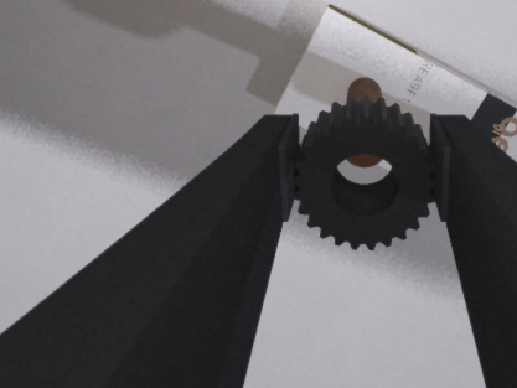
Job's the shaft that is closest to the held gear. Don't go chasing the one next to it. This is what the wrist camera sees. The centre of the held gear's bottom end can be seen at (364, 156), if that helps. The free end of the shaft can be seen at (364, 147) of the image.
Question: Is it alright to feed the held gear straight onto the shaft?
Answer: Yes. It's lined up and straight, so slide it straight on.
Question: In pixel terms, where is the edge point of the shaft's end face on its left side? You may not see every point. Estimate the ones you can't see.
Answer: (344, 147)
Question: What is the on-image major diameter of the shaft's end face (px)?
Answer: 39
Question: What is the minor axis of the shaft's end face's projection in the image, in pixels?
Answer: 36
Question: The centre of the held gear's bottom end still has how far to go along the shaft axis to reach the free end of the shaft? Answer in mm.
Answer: 6.3 mm
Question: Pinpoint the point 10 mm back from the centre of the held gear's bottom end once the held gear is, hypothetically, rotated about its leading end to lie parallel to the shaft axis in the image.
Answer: (364, 172)
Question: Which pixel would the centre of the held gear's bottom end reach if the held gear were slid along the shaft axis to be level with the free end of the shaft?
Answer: (364, 147)
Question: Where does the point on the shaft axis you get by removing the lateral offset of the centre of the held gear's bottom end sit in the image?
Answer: (364, 156)
